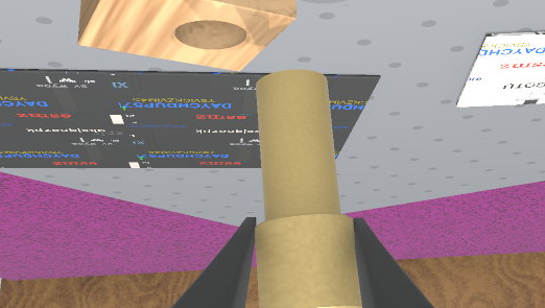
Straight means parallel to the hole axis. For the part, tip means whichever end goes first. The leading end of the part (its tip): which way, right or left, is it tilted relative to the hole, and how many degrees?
Left, 3°
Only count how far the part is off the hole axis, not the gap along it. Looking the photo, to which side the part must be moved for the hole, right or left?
Left
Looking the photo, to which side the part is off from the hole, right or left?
Right
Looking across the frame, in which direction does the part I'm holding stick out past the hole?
To the right.
